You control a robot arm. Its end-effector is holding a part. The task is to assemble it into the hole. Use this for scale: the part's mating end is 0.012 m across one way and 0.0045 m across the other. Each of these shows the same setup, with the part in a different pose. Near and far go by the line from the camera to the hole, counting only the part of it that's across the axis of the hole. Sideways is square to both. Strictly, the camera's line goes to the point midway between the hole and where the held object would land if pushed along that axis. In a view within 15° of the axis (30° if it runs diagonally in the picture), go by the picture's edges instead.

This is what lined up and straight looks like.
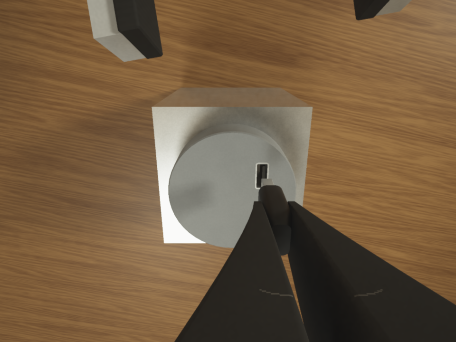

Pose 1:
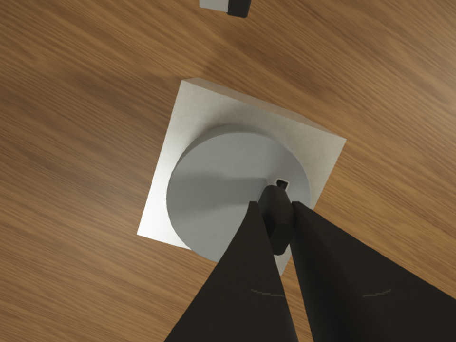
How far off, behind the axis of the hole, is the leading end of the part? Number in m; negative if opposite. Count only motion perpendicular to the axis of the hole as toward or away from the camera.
-0.0032
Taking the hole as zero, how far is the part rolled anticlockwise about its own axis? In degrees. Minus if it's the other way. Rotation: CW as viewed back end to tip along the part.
-1
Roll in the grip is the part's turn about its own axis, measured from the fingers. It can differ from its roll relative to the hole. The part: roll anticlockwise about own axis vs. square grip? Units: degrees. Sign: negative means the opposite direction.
-20
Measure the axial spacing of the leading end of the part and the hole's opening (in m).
0.0004 m

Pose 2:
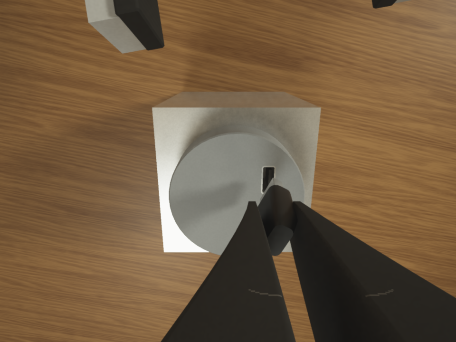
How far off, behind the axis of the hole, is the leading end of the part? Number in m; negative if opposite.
0.0014
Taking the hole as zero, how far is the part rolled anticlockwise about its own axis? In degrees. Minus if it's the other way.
-26
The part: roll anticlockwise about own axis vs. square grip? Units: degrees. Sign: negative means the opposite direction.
-26
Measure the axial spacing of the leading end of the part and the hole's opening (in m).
0.0089 m

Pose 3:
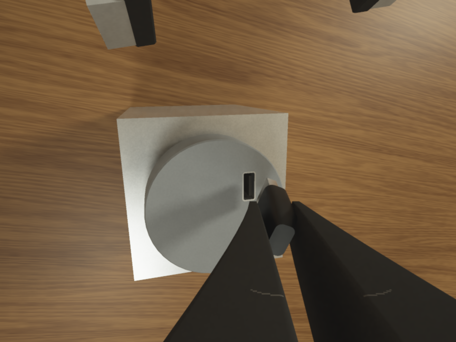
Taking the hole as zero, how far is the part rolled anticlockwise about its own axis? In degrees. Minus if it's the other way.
-21
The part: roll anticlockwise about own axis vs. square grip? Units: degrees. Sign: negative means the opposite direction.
-21
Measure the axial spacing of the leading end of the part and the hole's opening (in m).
0.0072 m

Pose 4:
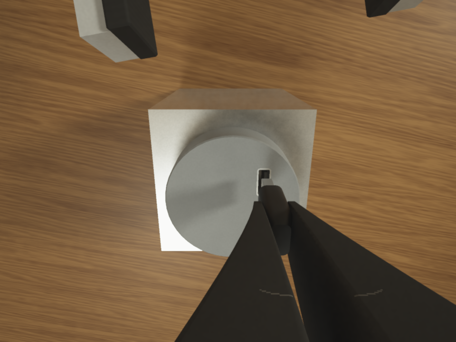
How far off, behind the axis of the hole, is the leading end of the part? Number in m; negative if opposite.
0.0000
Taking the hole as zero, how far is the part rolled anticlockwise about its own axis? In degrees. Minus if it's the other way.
0
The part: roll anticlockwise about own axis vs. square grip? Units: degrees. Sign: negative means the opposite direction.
0
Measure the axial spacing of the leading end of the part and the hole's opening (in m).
0.0095 m

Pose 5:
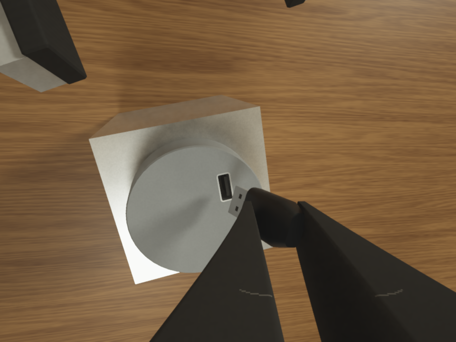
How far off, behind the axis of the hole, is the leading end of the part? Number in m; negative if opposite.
0.0028
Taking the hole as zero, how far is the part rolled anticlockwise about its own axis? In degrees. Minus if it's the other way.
-29
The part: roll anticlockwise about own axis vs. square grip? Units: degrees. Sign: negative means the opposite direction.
-18
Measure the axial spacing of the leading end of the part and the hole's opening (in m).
0.0106 m

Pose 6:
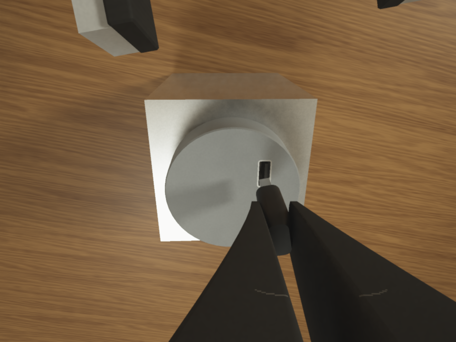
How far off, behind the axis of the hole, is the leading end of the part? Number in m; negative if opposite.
0.0029
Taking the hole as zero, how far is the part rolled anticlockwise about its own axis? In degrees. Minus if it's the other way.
11
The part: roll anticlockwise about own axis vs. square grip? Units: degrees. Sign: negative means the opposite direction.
11
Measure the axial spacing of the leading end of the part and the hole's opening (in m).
0.0104 m

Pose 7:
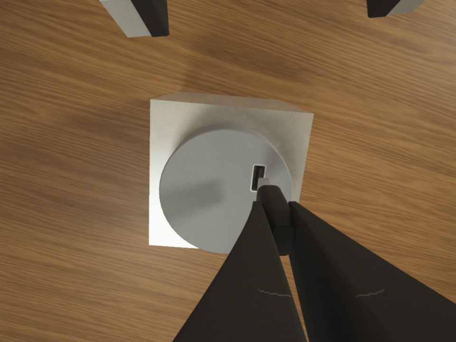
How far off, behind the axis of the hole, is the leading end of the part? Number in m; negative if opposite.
0.0015
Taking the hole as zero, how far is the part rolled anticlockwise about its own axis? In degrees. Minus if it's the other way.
2
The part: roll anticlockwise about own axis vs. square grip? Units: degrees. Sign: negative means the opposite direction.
-3
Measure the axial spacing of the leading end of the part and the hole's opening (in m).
0.0121 m
